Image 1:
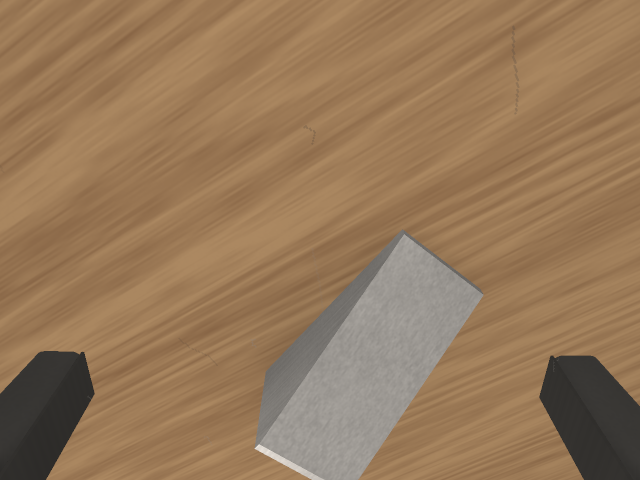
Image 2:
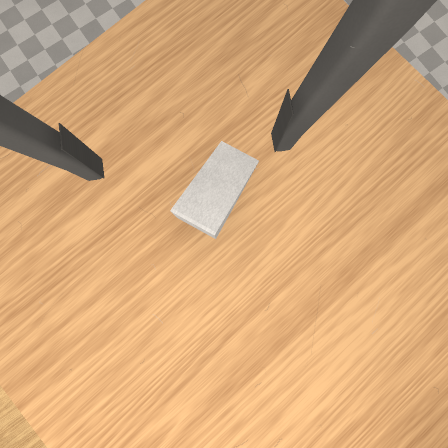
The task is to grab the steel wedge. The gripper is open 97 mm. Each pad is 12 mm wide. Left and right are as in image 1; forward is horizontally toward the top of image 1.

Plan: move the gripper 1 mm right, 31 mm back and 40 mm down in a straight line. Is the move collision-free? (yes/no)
no
